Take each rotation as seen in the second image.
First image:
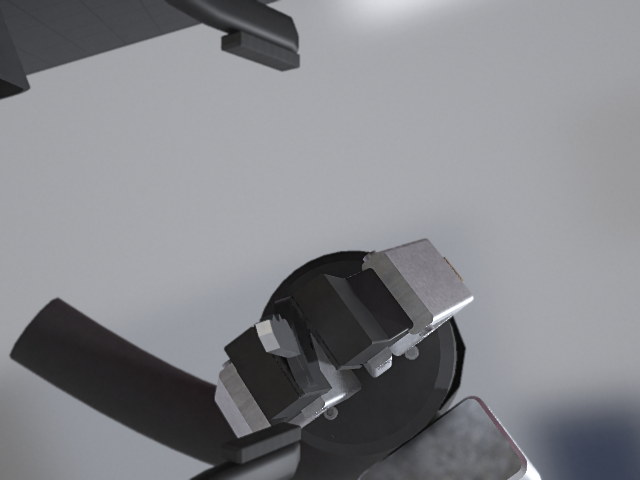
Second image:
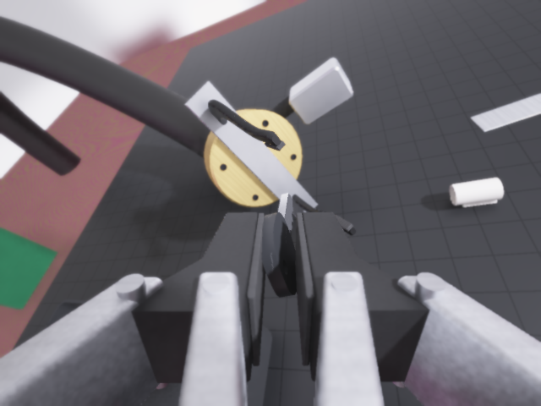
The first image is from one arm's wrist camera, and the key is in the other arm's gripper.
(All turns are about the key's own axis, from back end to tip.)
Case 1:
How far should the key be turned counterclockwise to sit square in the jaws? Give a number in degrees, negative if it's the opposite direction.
-18

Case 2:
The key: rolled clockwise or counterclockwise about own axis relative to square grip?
Counterclockwise
